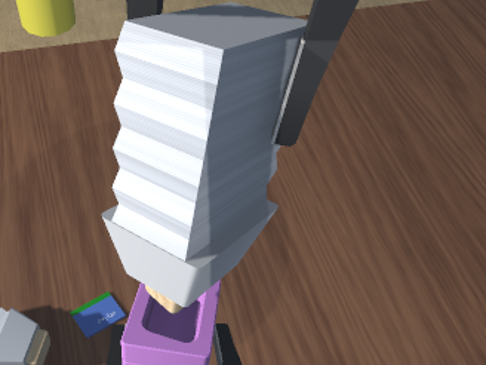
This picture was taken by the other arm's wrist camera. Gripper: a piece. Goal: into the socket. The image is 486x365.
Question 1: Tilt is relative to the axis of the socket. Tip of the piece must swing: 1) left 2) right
2
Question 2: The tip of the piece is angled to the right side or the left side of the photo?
It is angled to the left side.
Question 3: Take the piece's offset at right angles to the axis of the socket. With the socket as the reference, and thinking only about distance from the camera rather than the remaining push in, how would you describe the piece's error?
Further from the camera than the target
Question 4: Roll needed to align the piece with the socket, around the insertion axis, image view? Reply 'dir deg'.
ccw 28
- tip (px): [180, 285]
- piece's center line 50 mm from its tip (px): [214, 98]
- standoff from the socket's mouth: 7.6 mm
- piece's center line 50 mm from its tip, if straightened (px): [196, 96]
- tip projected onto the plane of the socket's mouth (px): [178, 304]
